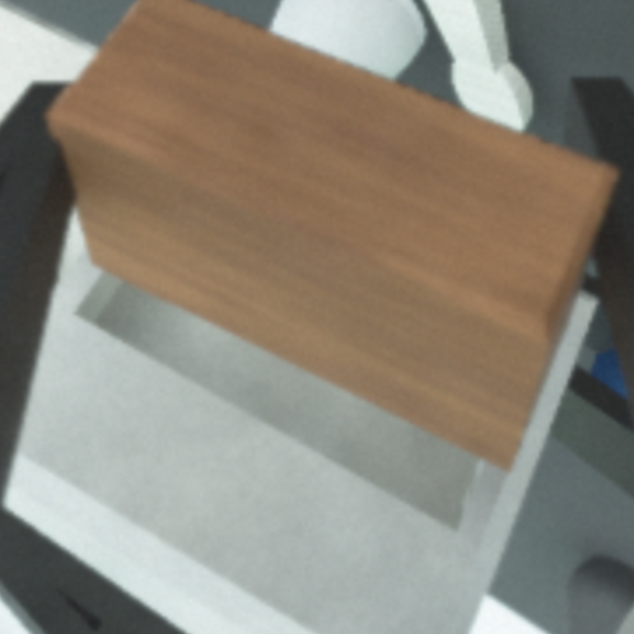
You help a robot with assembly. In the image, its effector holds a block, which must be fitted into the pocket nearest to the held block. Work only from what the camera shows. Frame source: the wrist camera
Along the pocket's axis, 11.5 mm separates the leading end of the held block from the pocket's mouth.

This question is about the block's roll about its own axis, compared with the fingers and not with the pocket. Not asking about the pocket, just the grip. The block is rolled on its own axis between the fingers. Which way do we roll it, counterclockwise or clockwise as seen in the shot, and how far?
Counterclockwise, 27°
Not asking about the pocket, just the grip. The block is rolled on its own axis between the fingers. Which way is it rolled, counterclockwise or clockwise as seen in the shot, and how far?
Clockwise, 27°
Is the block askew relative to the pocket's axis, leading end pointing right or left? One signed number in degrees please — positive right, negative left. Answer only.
+6
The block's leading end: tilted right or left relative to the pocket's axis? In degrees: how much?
6° right
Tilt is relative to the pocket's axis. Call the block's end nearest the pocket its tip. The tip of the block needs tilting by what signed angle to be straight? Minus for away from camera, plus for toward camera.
-2°
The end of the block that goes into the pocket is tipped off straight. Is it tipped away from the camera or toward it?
toward
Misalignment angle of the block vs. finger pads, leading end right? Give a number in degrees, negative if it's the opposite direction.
0
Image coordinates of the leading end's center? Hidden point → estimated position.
(326, 294)
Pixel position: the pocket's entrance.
(295, 346)
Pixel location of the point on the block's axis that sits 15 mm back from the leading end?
(326, 193)
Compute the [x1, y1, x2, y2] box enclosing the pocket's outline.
[73, 189, 518, 532]
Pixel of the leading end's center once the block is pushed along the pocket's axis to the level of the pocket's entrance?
(313, 349)
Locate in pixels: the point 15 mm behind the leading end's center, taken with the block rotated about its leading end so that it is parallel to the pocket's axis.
(348, 204)
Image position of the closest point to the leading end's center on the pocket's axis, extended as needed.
(307, 290)
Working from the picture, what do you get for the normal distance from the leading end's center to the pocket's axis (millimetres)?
1.6
